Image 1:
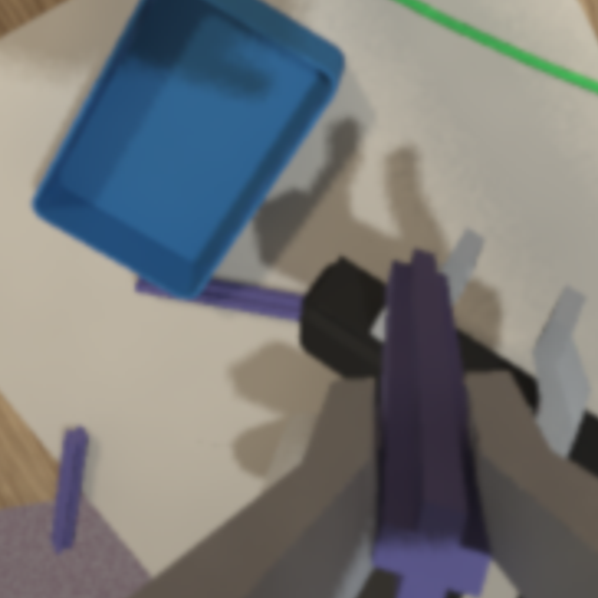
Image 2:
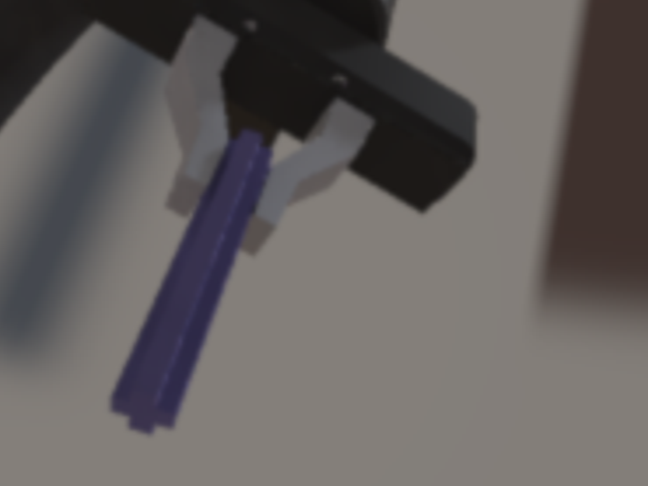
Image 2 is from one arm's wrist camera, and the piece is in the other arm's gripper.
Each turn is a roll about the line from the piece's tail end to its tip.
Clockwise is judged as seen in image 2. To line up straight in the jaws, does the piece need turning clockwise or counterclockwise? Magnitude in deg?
19° clockwise

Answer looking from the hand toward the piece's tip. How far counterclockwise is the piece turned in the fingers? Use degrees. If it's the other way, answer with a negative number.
-19

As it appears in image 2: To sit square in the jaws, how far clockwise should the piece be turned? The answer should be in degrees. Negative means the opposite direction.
19
